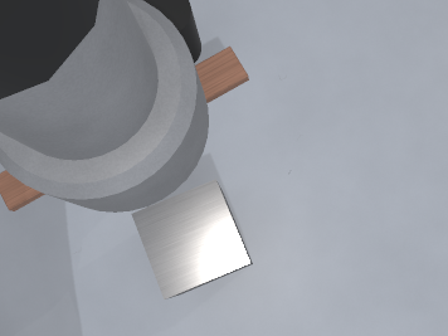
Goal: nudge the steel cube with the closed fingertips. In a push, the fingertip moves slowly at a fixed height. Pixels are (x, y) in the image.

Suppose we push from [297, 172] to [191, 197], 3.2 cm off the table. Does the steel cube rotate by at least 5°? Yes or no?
Yes
